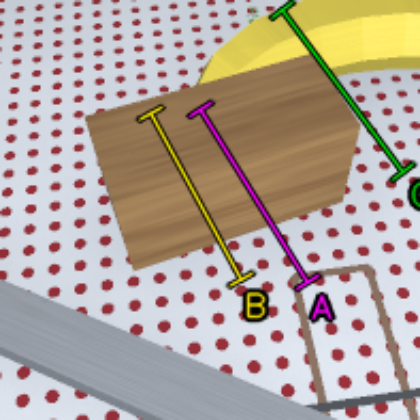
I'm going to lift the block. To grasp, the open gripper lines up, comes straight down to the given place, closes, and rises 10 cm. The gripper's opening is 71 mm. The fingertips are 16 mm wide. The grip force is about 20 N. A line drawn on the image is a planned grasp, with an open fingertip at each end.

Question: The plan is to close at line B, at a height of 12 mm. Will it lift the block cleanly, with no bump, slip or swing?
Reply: Yes.
